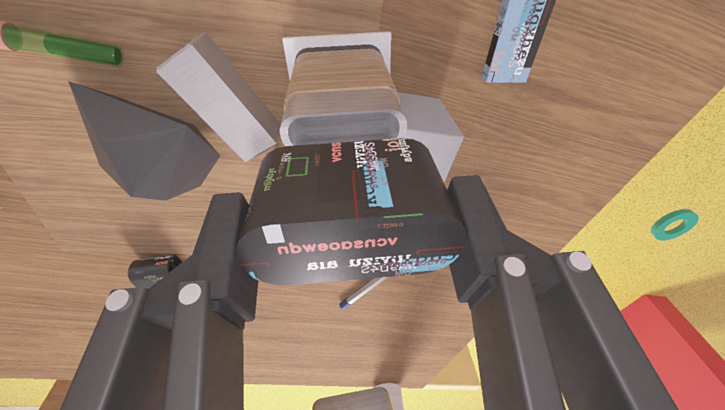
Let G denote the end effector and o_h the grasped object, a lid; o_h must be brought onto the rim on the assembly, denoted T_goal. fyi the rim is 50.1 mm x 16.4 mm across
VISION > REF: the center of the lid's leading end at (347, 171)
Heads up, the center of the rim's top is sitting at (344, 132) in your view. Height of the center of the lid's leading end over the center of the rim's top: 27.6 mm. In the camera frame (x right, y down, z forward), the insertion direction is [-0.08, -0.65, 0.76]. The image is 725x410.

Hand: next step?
It's lined up and straight, so guide it straight on.
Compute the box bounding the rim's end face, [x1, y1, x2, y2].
[280, 109, 406, 152]
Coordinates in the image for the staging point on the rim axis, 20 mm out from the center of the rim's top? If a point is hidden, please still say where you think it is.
(346, 159)
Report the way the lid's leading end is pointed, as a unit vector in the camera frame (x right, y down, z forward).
[-0.08, -0.65, 0.76]
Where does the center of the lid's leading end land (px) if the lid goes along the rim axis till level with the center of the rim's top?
(344, 132)
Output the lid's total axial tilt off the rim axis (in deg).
0°
